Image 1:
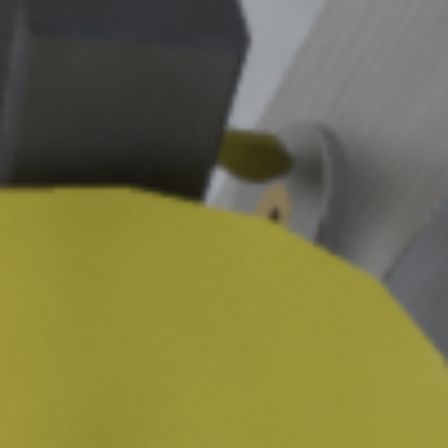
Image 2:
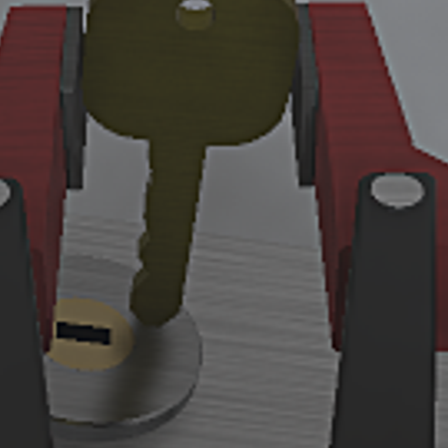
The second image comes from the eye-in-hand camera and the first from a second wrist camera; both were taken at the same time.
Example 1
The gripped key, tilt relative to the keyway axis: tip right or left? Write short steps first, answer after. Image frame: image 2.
Tip at (152, 319)
30 mm back along its center line: (178, 134)
If it were straight, that would be at (201, 122)
The difference has a component of 20.5 px left
At about 9.27 px/mm, that's 20.5 / 9.27 = 2.2 mm
Its back end leans asin(2.2 / 30) = 4° that way, so its tip points right
Answer: right
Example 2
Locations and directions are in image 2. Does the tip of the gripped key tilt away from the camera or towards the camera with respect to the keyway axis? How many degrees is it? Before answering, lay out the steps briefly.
If it were straight, the gripped key would be seen about 47° from end-on
It's seen about 42° from end-on
Its back end leans 47 - 42 = 5° towards the camera, so its tip points away from the camera
Answer: 5 degrees away
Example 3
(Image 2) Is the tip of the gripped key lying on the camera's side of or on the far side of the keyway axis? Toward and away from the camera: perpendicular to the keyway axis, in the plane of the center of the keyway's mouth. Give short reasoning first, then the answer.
Image 2: tip at (152, 319), keyway at (83, 333)
Image 1: tip at (289, 162), keyway at (266, 230)
Let g be the gap along the axis, d the offset away from image 2's camera, and s the offset to the right in image 2
s ≈ 7.6 mm
In image 2 it looks 3.4 mm out along the axis: 0.72 g + 0.69 d - 0.02 s = 3.4
In image 1 it looks -8.9 mm across the axis (down is positive): -0.67 d - 0.74 s = -8.9
Solving: g = 0.2 mm, d = 4.9 mm
Answer: far side
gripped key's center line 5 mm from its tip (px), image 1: (251, 157)
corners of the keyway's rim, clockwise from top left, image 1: (276, 204), (280, 218), (257, 256), (253, 242)
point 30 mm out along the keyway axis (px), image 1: (43, 172)
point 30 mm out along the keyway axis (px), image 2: (125, 133)
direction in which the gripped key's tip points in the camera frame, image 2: [-0.04, 0.69, 0.72]
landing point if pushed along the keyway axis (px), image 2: (151, 321)
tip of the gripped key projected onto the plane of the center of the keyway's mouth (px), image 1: (291, 163)
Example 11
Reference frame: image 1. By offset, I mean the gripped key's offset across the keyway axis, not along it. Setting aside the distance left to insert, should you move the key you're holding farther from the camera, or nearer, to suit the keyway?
Farther
